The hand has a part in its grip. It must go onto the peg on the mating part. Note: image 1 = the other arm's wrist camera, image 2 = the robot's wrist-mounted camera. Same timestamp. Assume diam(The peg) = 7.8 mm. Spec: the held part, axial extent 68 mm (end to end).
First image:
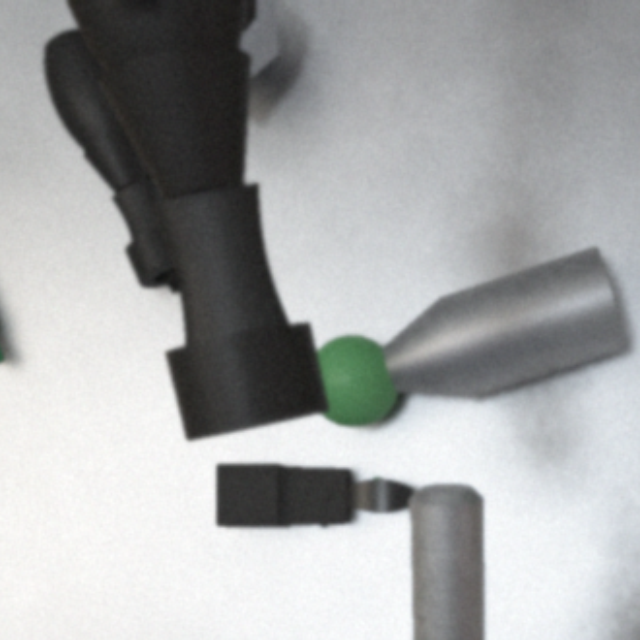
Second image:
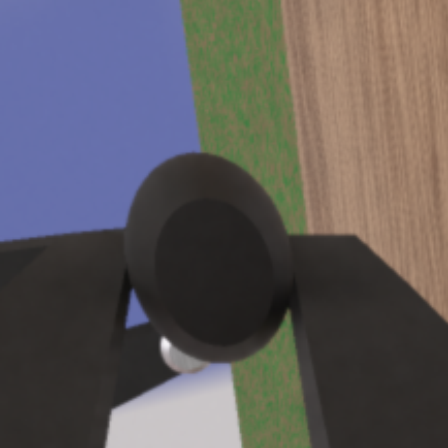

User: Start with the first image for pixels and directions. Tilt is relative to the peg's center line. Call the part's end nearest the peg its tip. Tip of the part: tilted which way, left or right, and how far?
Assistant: 11° to the right
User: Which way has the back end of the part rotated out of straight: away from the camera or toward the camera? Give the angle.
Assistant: Away from the camera, 6°
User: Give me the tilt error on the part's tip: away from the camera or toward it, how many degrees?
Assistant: Toward the camera, 6°
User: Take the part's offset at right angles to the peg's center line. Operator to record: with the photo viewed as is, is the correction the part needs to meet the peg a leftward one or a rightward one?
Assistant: Rightward
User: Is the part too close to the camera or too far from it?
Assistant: Too far
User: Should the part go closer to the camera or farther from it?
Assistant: Closer
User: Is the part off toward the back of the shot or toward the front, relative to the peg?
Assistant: Toward the back
